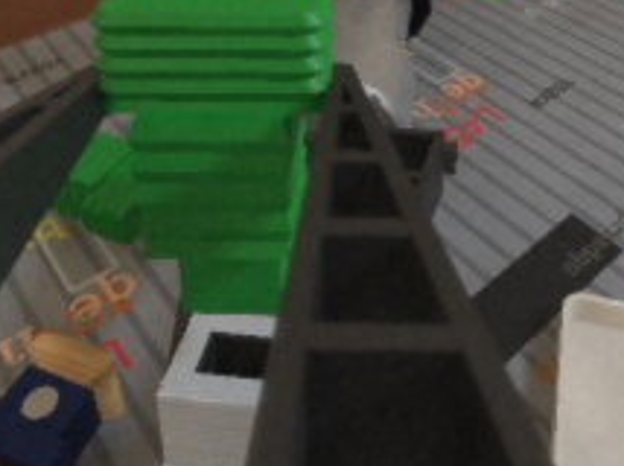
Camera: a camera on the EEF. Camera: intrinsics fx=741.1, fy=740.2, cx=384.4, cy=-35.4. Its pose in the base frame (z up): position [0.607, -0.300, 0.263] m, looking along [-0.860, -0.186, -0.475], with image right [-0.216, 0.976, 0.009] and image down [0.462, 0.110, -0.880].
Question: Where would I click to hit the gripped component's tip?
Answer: (236, 297)
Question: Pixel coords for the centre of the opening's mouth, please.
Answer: (250, 356)
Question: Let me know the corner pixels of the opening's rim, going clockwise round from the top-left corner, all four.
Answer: (213, 333), (300, 343), (290, 380), (198, 370)
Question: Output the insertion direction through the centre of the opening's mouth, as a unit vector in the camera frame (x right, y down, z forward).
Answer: [-0.01, 0.94, 0.35]
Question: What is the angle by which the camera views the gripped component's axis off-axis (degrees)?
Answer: 47
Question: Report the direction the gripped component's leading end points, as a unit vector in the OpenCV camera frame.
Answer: [-0.01, 0.94, 0.34]
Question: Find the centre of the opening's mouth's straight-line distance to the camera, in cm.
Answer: 20.8 cm
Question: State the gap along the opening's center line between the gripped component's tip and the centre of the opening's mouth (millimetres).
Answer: 24.0
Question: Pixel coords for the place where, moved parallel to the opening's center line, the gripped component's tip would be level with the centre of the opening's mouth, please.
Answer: (242, 376)
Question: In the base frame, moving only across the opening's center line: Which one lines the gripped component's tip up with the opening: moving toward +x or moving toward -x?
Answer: -x
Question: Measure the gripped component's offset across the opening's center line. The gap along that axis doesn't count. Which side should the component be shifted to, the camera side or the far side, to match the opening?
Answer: The far side, 5.4 mm.
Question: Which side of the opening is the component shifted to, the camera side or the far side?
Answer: The camera side, 5.4 mm.
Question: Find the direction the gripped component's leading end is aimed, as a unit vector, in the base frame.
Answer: [0.15, 0.03, -0.99]
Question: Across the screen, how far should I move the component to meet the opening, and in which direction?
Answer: 2.2 mm to the right
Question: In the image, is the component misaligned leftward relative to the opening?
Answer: Yes
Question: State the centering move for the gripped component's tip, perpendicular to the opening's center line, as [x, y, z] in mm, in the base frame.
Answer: [-5.7, -0.3, -0.8]
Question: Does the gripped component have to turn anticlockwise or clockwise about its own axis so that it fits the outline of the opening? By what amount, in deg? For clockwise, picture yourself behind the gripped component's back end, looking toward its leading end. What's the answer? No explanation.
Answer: 7° clockwise
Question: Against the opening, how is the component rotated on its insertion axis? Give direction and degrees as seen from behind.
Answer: Anticlockwise 7°
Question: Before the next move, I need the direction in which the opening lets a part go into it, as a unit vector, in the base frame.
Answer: [0.14, 0.03, -0.99]
